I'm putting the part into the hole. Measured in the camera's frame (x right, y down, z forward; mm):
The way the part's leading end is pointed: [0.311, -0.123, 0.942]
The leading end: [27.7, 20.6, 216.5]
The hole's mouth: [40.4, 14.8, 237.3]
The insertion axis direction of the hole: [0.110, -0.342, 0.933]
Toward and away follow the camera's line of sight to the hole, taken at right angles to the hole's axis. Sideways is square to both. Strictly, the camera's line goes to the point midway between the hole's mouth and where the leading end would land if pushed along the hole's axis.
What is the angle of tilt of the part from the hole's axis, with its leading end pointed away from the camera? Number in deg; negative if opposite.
14
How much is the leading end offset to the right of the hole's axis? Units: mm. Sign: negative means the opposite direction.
-10.0
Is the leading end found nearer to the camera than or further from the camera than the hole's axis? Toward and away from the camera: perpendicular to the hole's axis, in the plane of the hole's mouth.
nearer
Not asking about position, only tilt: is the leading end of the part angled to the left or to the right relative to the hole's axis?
right
